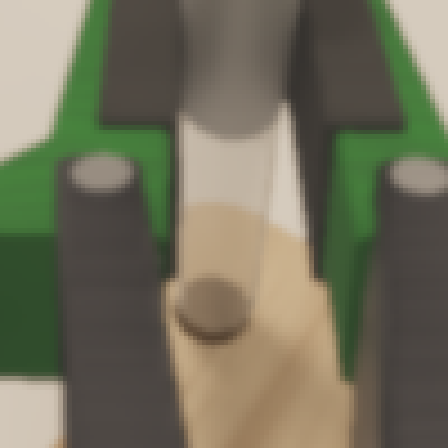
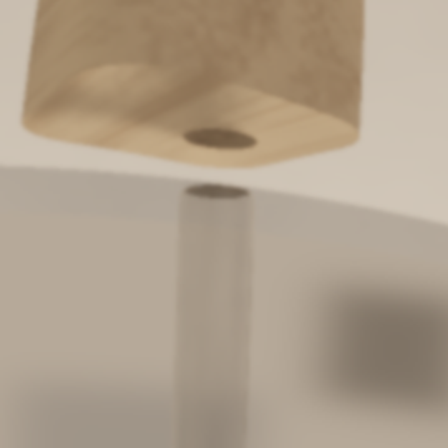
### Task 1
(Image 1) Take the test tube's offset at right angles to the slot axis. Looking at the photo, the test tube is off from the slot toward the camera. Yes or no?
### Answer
Yes

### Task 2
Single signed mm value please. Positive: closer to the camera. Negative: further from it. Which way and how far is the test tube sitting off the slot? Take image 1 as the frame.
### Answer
3

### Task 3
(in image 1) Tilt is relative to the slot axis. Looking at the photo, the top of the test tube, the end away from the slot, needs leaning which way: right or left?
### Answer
right

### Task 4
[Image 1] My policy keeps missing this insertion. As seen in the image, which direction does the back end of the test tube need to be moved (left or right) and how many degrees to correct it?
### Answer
Right, 2 degrees
